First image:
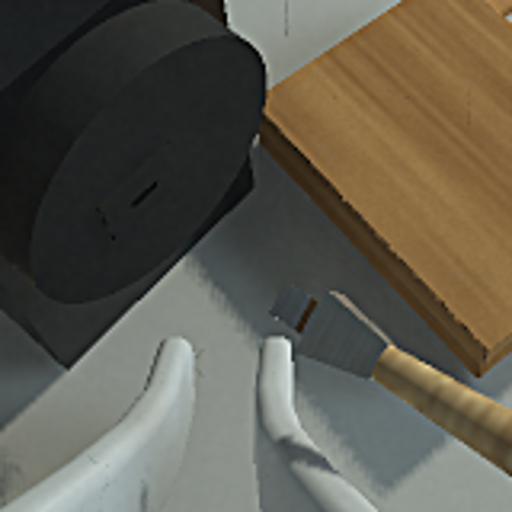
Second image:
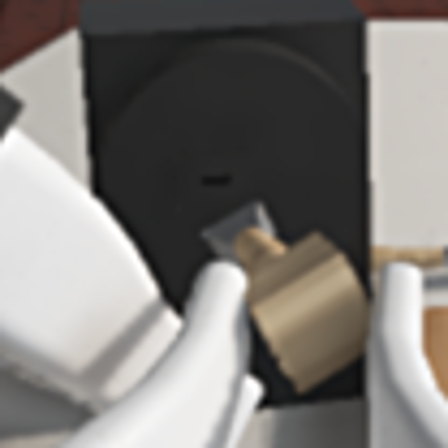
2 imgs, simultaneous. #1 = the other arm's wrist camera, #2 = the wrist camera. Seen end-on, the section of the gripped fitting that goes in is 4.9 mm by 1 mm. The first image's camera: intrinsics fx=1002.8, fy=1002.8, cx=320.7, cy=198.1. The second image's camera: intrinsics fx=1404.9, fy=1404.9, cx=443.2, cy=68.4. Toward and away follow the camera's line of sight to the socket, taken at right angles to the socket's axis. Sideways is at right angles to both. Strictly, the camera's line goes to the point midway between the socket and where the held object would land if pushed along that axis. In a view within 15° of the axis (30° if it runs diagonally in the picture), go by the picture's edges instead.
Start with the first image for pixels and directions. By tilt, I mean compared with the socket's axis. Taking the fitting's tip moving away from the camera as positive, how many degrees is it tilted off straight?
8.0°
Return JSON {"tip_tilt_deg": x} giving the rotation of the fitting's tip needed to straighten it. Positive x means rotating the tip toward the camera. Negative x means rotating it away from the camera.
{"tip_tilt_deg": 8.0}
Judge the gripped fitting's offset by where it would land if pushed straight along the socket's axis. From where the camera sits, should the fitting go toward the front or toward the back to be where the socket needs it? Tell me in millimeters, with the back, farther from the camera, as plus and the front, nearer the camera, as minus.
+2 mm
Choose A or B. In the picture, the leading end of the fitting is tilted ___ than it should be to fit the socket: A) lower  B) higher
A
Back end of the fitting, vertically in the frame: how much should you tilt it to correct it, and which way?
6.5°, down
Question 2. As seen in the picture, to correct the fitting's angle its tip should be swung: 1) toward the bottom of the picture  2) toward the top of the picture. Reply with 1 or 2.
2
